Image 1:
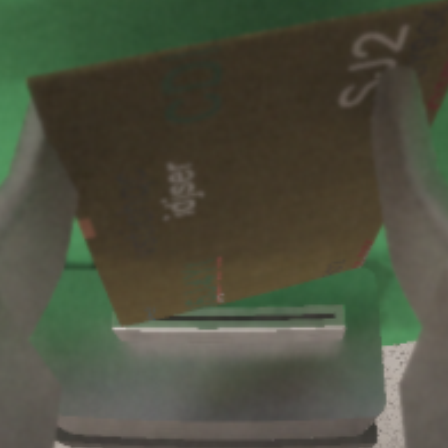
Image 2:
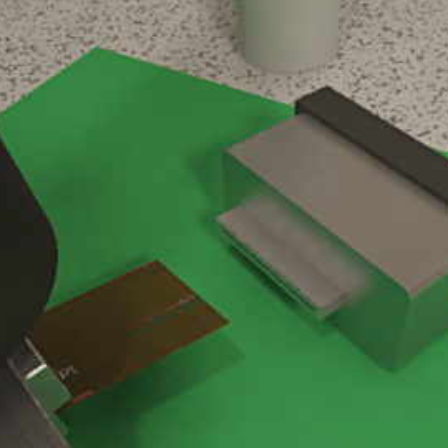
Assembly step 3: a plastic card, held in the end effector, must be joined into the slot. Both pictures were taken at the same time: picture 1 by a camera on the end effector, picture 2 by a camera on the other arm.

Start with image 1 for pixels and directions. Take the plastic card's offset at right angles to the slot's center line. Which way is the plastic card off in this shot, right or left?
It's off to the right.
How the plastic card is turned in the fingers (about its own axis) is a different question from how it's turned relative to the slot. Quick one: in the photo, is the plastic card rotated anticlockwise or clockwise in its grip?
It's rotated anticlockwise in its grip.
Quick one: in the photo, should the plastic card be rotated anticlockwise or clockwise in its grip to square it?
It should be rotated clockwise in its grip.
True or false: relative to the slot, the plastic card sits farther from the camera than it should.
False
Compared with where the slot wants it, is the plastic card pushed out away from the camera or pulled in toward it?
Pulled in
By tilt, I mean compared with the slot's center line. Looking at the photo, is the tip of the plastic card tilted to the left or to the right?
To the left.
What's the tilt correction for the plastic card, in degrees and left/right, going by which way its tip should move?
5° right
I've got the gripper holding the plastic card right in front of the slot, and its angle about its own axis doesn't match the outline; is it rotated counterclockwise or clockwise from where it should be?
It's rotated 16° counterclockwise from where it should be.
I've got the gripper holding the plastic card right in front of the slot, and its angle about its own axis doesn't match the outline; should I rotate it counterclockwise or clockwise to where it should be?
Rotate it 16° clockwise.
